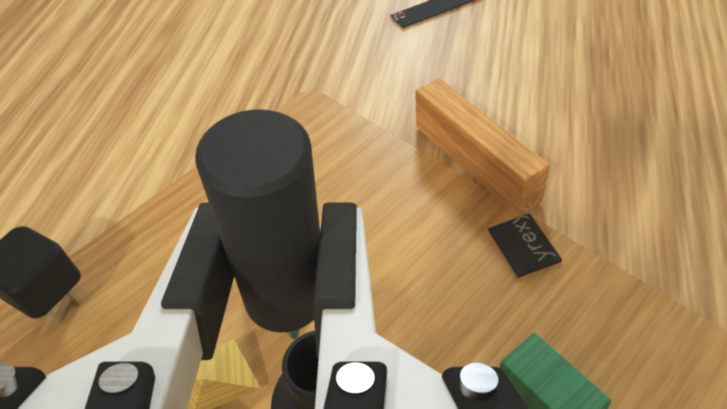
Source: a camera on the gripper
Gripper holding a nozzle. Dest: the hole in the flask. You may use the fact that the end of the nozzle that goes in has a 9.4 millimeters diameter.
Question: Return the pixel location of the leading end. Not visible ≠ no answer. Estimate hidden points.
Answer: [294, 335]
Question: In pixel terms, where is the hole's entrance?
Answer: [317, 361]
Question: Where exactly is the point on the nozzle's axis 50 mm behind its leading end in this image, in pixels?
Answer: [264, 201]
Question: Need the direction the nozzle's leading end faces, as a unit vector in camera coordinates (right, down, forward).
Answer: [0.00, 0.59, 0.81]
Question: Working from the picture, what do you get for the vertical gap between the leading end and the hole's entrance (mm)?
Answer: 8.7 mm
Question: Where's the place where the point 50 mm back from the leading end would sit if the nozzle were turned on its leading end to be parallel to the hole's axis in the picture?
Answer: [241, 185]
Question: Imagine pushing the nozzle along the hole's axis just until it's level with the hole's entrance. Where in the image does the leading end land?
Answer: [300, 353]
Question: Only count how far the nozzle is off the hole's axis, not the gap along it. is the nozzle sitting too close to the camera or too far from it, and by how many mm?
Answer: too far from the camera, 3.6 mm
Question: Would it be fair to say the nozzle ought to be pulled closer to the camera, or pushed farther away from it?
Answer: pulled
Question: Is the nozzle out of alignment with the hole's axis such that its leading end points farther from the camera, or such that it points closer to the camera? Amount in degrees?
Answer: Farther, 5°
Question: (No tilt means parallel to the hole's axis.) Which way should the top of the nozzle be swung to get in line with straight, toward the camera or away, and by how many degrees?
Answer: Away from the camera, 5°
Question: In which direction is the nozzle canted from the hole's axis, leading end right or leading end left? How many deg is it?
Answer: Left, 3°
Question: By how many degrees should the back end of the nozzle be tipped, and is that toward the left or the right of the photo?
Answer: 3°, toward the left.
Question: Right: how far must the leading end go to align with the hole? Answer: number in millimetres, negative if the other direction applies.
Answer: +3.1
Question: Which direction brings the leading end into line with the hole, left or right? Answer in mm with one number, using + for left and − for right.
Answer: -3.1
